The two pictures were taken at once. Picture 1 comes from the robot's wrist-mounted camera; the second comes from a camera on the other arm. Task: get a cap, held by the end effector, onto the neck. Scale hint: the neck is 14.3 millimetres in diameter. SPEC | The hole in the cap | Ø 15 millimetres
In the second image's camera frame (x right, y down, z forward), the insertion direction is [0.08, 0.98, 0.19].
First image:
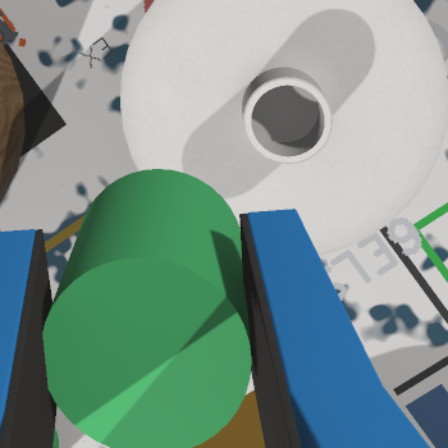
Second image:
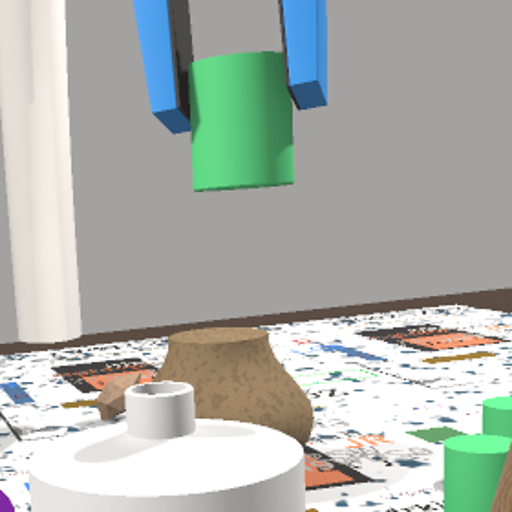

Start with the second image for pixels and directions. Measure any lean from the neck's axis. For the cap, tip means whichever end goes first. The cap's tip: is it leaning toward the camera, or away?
toward
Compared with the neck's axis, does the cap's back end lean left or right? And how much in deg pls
0 degrees
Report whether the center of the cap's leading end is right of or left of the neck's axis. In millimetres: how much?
right, 19 mm
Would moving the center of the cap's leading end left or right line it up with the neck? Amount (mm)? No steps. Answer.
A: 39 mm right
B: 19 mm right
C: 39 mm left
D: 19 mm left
D
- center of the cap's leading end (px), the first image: (160, 246)
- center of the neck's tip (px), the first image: (287, 121)
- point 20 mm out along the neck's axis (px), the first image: (299, 156)
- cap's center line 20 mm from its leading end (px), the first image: (148, 334)
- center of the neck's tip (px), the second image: (158, 388)
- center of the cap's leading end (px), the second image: (243, 187)
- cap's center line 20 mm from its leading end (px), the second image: (239, 83)
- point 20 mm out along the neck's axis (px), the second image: (153, 292)
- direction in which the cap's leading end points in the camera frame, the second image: [0.07, 0.99, 0.15]
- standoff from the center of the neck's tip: 39 mm
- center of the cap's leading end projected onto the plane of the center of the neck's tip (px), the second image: (251, 383)
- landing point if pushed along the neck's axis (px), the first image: (176, 154)
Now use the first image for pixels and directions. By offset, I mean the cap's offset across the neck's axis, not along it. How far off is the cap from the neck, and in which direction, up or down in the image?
6 mm down
